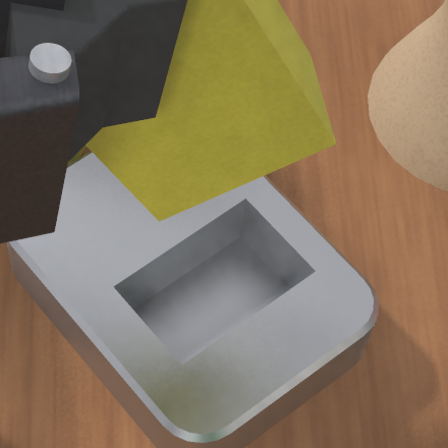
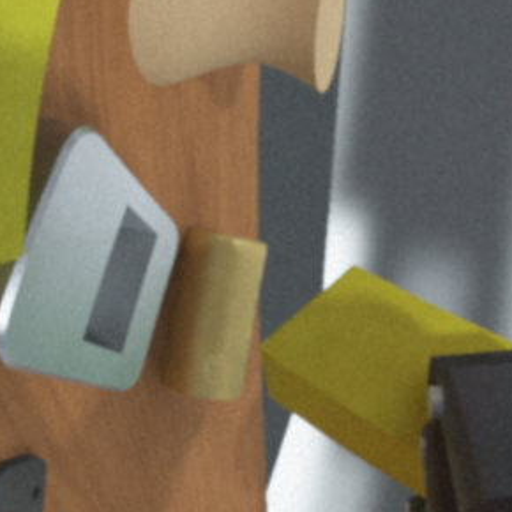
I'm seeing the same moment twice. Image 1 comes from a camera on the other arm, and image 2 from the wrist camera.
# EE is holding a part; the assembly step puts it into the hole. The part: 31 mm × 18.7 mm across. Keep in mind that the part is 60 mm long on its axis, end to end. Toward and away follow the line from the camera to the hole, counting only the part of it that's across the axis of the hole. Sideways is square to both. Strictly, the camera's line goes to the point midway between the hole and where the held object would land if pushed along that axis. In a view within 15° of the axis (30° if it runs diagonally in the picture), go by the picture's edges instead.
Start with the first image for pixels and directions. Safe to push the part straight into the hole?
No. Swing the part's rear end 28 degrees to the right and 4 degrees away from the viewer, pivoting on its leading end. Turn it 29 degrees anticlockwise, as seen from its rear end. Then slide it straight in.

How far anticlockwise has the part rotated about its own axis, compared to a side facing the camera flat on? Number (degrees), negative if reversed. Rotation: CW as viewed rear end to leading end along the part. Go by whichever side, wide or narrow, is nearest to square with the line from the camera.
-19

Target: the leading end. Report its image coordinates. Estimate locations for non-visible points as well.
[236, 141]

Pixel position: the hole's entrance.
[214, 278]

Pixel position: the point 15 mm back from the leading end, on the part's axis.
[196, 89]

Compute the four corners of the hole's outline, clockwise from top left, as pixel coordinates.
[113, 286], [245, 198], [315, 271], [181, 365]

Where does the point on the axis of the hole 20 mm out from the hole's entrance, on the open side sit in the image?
[221, 224]

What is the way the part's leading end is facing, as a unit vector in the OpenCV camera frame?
[0.47, 0.38, 0.80]

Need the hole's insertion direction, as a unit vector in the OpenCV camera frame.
[-0.01, 0.44, 0.90]

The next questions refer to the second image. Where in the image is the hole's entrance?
[123, 283]

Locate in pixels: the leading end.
[309, 329]

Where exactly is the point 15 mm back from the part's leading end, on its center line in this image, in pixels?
[362, 361]

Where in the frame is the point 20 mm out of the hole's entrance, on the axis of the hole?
[197, 303]

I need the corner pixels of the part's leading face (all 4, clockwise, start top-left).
[258, 345], [349, 267], [350, 315], [268, 390]

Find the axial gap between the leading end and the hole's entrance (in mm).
47

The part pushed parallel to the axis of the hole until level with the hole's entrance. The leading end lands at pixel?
[125, 284]

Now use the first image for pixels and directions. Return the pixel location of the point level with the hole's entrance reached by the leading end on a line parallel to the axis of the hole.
[219, 283]

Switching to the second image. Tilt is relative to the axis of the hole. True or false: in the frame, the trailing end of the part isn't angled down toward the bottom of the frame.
False

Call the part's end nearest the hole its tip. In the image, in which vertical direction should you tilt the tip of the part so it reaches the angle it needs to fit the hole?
Down

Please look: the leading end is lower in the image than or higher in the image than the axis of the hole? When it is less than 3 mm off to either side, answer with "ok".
ok
